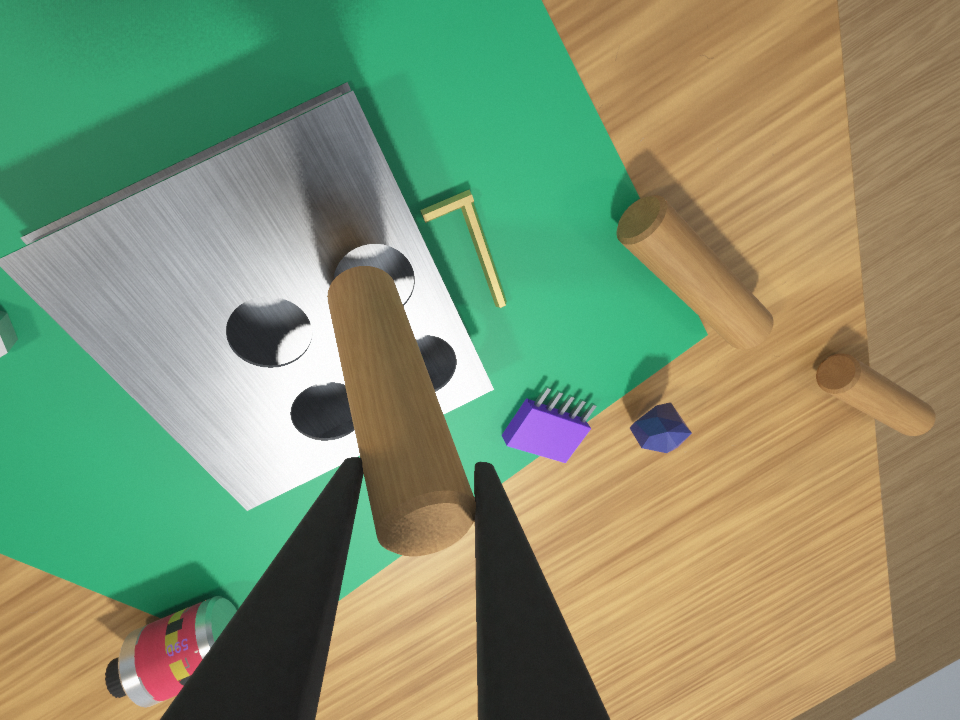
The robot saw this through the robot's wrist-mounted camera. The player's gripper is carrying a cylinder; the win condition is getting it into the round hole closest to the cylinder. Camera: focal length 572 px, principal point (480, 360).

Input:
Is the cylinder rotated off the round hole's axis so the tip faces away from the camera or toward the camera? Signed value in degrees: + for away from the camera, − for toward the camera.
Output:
-9

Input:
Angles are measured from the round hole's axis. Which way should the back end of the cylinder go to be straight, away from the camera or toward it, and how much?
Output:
Toward the camera, 9 degrees.

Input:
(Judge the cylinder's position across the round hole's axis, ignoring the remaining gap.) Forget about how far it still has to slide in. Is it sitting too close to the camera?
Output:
Yes

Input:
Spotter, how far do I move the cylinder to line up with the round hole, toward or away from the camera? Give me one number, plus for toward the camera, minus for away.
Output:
-1.0 mm

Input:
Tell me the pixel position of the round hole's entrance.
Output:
(374, 282)

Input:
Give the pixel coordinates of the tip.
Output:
(361, 292)

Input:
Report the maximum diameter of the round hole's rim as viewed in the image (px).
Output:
82

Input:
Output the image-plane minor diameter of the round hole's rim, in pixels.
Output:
74

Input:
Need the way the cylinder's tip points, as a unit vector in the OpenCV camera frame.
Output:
[-0.31, -0.64, 0.70]

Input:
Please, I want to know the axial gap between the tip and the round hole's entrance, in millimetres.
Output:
7.8

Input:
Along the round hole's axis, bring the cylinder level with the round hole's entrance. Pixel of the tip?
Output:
(359, 283)

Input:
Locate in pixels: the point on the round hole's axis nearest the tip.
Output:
(377, 291)
